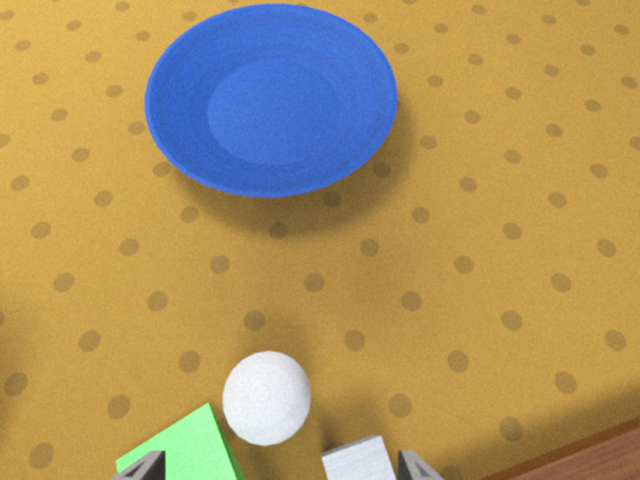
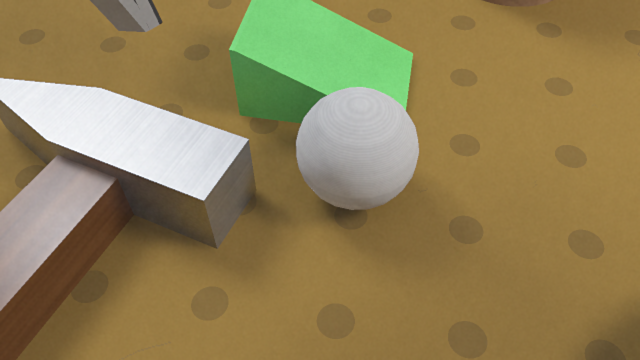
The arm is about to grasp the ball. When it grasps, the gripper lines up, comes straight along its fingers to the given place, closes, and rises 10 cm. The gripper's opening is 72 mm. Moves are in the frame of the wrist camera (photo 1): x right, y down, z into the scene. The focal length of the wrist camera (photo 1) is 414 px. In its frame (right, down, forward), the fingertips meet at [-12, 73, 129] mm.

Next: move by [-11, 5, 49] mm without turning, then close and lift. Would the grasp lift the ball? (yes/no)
no
